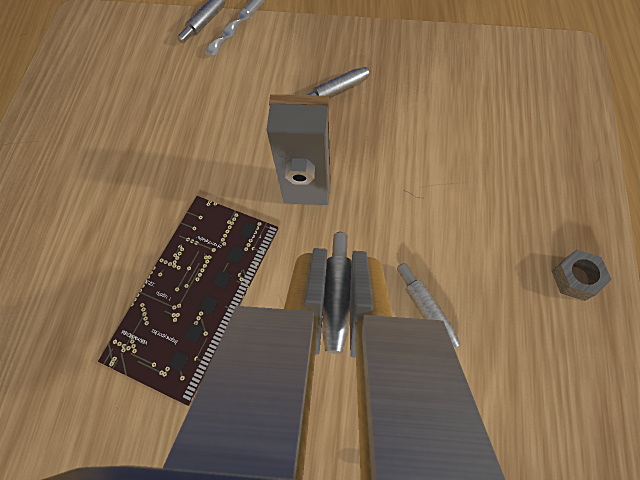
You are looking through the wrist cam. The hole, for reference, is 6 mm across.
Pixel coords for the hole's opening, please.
(299, 178)
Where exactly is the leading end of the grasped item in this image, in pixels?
(340, 233)
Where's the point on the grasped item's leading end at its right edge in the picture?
(345, 234)
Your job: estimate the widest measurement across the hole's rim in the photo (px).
14 px
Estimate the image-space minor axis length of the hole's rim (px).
7 px
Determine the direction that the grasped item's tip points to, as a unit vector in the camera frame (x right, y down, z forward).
[0.07, -0.91, 0.41]
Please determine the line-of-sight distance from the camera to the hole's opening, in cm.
20.0 cm
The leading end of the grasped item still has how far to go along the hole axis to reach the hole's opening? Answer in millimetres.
32.2 mm
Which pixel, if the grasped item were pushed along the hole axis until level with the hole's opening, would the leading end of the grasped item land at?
(344, 161)
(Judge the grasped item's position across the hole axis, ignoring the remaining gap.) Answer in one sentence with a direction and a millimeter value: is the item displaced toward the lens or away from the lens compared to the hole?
It is displaced 15.6 mm toward the lens.
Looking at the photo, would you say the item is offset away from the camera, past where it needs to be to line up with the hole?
No
